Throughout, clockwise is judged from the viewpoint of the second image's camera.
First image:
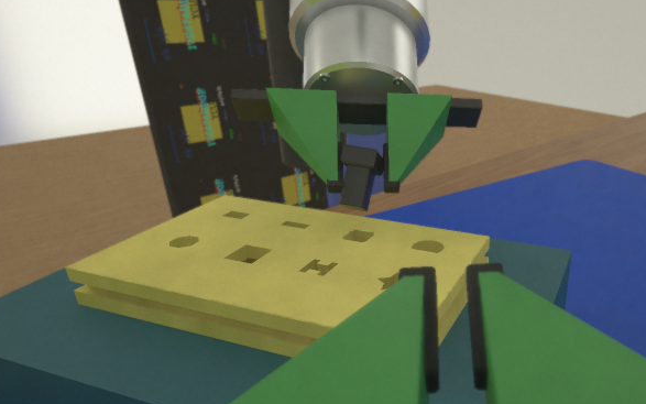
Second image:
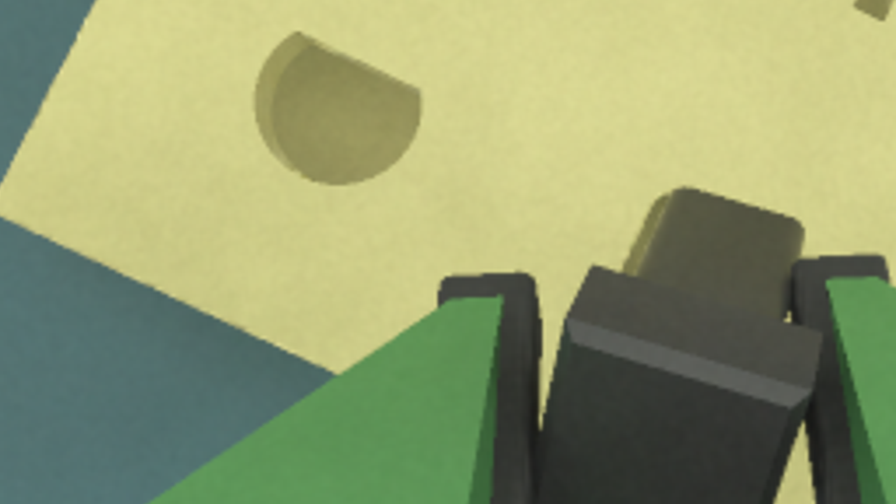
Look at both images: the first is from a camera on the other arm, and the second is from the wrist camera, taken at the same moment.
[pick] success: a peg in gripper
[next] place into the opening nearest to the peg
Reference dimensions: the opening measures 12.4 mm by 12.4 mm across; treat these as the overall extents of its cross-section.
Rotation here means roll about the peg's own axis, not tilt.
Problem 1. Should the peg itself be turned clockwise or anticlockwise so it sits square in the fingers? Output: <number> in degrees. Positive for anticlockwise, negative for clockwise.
15
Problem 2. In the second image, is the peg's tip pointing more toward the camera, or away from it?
away
